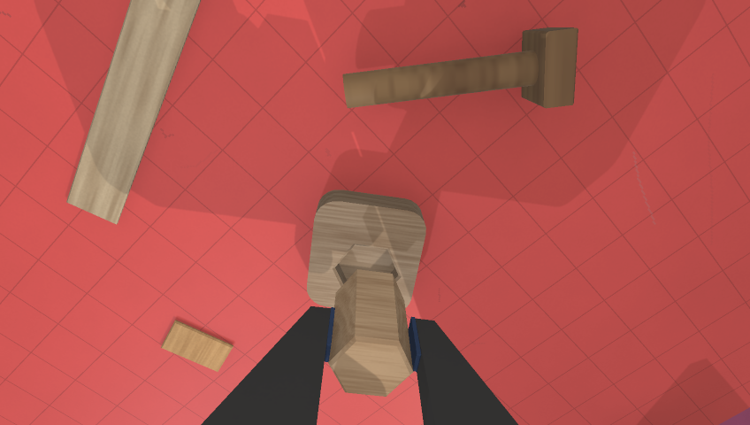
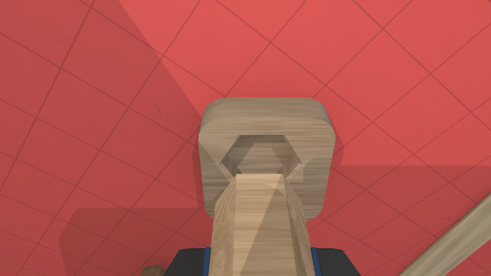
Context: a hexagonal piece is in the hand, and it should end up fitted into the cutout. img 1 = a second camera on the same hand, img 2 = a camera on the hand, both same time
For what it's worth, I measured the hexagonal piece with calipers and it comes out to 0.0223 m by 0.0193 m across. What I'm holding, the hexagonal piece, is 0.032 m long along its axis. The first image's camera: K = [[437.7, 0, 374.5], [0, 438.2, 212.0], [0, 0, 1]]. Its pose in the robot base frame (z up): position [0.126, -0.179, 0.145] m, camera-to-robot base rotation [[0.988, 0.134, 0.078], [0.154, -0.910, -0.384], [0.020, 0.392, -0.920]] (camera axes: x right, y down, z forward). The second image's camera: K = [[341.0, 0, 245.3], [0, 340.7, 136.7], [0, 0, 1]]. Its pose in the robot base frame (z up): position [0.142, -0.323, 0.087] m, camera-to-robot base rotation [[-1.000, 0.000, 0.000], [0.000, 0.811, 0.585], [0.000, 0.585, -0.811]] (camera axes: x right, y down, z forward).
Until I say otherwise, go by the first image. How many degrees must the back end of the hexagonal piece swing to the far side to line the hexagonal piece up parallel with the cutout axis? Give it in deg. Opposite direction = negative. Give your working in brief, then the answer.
If it were straight, the hexagonal piece would be seen about 34° from end-on
It's seen about 36° from end-on
Its back end leans 36 - 34 = 2° to the far side, so its leading end points to the near side
So: -2
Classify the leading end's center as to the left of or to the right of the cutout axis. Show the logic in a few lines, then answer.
Leading end at (370, 295), cutout at (366, 272)
Gap along the axis ≈ 14.0 mm
Pushed straight in, it lands at (369, 272)
Its miss has a component of 3.0 px right
Scale that way ≈ 2.84 px/mm
Offset = 3.0 / 2.84 = 1.1 mm
So: Right
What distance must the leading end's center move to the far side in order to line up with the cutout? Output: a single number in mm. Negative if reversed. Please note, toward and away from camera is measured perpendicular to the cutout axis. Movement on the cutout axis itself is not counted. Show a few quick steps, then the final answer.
The first image: leading end at (370, 295), cutout at (366, 272)
The second image: leading end at (258, 200), cutout at (260, 164)
Let g be the gap along the axis, d the offset away from the first image's camera, and s the offset to the right in the first image
s ≈ 1.1 mm
In the first image it looks 7.2 mm out along the axis: 0.51 g + 0.86 d - 0.01 s = 7.2
In the second image it looks 9.2 mm out along the axis: 0.65 g - 0.76 d + 0.07 s = 9.2
Solving: g = 14.1 mm, d = 0.0 mm
So: 0.0
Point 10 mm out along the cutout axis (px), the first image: (367, 288)
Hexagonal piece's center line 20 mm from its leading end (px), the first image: (370, 337)
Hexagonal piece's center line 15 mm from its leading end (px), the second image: (260, 248)
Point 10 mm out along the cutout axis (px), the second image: (262, 189)
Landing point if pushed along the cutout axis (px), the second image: (257, 165)
